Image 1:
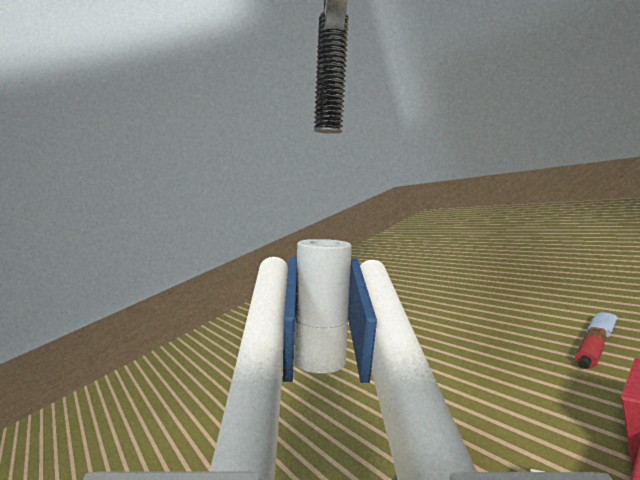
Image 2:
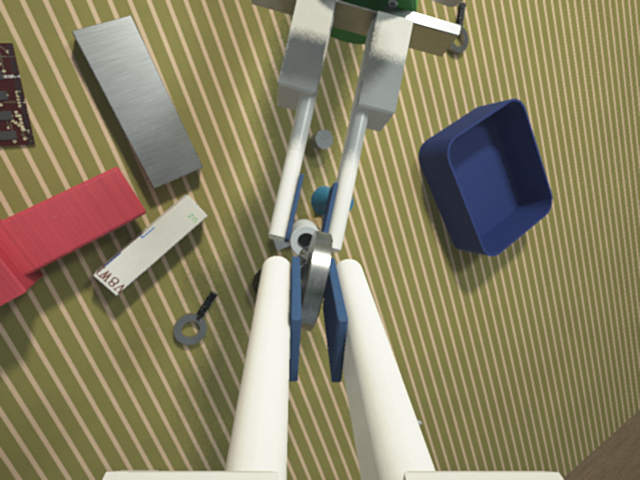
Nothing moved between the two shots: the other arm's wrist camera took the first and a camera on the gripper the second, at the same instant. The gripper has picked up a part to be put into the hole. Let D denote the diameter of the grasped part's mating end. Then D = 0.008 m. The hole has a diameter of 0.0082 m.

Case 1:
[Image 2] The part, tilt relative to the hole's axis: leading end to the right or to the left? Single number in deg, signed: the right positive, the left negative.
1
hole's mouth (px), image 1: (324, 242)
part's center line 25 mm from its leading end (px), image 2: (311, 270)

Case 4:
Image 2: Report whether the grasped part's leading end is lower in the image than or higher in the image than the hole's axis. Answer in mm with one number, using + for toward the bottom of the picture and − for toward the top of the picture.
1.3

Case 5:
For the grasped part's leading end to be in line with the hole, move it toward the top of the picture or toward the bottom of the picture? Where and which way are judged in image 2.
up
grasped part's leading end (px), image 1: (327, 131)
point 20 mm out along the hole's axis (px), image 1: (327, 168)
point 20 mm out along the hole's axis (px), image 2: (308, 248)
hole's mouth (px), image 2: (306, 241)
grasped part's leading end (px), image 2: (308, 255)
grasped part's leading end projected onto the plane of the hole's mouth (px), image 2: (306, 244)
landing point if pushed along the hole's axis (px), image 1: (323, 242)

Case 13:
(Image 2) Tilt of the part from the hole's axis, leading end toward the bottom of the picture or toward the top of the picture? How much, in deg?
1° up
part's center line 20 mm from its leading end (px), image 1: (332, 52)
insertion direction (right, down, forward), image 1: [-0.04, 0.99, 0.14]
